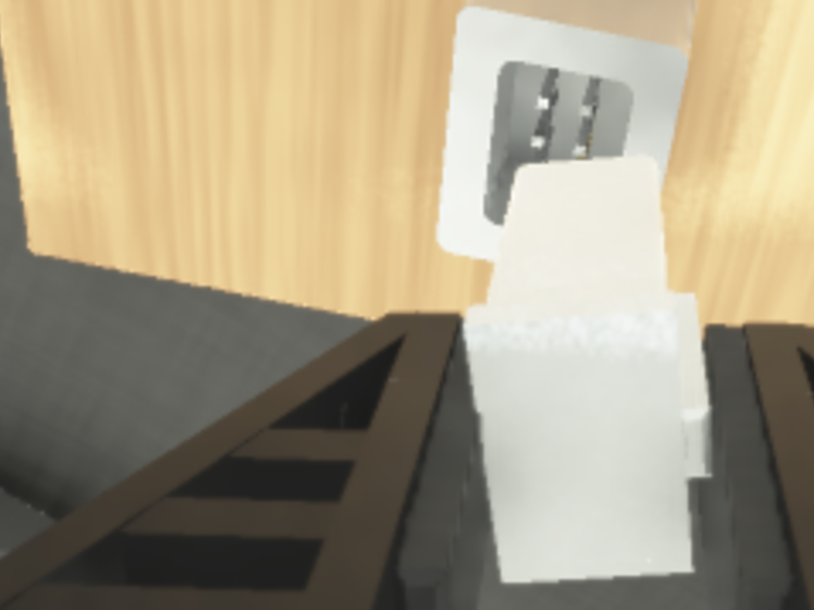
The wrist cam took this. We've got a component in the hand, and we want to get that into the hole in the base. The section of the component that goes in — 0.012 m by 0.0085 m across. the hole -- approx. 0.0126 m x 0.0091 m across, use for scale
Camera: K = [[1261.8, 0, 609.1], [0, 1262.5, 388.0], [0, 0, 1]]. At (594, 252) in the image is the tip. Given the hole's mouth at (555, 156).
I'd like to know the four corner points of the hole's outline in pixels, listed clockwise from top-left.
(500, 57), (636, 84), (606, 246), (481, 222)
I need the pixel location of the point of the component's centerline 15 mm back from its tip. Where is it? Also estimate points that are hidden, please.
(588, 362)
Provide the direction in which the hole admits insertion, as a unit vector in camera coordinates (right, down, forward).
[0.11, -0.60, 0.79]
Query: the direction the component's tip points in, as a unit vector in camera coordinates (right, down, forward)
[0.01, -0.47, 0.88]
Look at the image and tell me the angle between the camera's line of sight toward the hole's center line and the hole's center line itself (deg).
28
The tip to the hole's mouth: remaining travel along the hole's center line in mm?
11 mm
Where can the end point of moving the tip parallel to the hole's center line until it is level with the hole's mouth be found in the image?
(613, 167)
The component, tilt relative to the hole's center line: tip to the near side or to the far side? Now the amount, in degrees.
10 deg to the far side
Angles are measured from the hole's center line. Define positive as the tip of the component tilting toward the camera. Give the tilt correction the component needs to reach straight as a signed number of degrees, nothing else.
10
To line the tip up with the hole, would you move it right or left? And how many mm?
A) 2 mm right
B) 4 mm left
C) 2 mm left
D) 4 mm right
B
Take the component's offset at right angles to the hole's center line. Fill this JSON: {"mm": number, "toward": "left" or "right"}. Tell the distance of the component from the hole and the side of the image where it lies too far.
{"mm": 4, "toward": "right"}
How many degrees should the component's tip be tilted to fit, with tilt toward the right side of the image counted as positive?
3°
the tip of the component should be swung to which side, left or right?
right
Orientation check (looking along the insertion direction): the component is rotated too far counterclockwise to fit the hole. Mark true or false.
True
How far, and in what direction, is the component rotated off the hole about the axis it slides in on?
14 degrees counterclockwise
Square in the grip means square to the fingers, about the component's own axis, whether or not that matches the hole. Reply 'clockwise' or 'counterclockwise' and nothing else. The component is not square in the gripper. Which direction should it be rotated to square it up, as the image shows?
clockwise
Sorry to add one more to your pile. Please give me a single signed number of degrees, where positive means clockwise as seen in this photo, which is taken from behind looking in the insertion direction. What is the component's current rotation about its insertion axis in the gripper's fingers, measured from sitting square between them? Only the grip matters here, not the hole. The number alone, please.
-6
